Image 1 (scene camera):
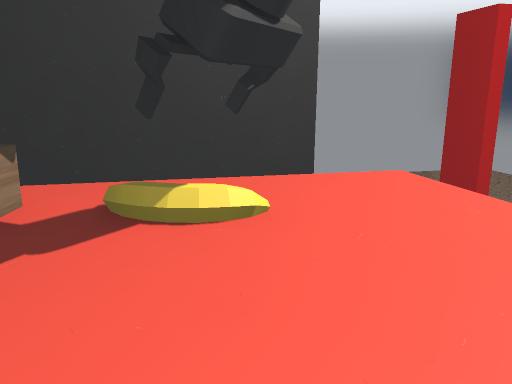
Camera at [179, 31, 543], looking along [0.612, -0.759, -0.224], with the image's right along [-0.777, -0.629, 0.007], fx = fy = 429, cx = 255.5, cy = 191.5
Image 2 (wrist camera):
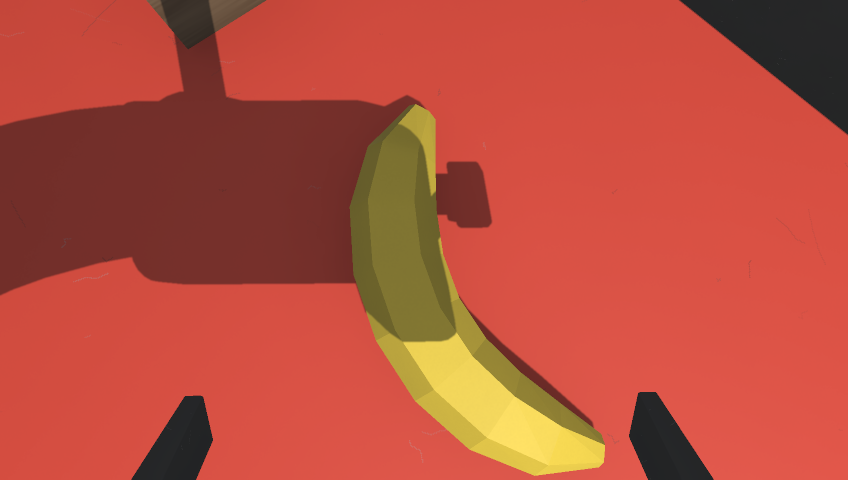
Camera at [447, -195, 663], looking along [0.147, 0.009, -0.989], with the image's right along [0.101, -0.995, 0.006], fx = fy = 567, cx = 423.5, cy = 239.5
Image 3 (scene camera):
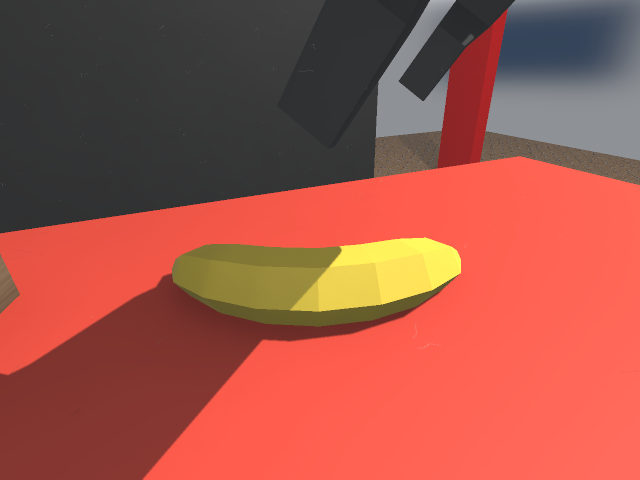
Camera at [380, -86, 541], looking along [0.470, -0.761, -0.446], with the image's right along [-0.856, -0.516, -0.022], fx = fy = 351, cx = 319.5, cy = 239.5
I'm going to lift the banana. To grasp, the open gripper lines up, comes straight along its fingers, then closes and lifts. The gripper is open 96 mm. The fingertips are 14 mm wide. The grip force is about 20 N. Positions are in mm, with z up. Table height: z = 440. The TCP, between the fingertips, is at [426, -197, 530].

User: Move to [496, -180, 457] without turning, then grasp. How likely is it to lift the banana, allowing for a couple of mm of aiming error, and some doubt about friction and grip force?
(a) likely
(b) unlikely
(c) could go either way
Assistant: a

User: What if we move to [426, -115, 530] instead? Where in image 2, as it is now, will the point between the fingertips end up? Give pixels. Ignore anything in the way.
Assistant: [61, 379]

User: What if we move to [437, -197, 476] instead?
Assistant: [424, 356]

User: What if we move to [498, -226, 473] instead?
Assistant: [523, 185]
